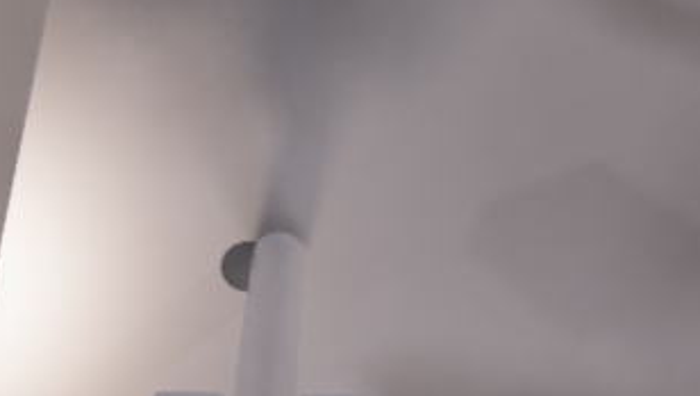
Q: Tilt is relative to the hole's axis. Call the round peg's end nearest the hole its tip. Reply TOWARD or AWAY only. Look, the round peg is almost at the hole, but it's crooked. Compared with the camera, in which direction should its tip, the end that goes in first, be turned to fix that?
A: TOWARD
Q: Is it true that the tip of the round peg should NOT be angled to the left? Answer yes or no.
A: no
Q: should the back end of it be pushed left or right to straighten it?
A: right
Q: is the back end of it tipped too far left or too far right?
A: left
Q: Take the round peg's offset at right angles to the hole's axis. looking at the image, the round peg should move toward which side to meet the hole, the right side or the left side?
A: the left side
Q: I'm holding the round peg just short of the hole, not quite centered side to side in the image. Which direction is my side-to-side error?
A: Rightward.
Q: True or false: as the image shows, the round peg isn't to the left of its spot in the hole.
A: True
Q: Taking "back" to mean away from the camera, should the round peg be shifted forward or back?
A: back
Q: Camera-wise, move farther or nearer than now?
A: Farther
